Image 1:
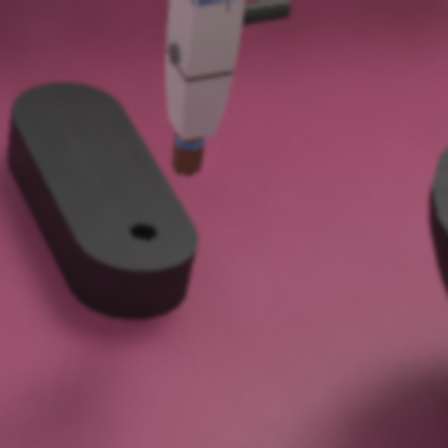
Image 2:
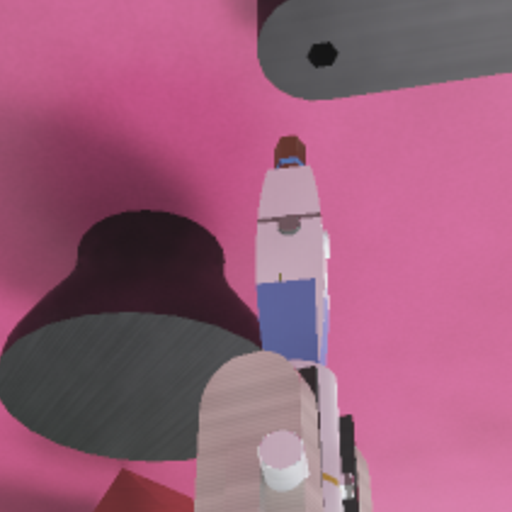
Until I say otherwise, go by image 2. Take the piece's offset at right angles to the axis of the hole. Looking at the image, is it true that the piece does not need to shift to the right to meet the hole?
No
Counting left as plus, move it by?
-4.2 mm
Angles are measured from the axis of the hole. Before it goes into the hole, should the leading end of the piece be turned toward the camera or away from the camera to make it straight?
toward
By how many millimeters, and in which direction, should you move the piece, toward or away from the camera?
2.1 mm toward the camera
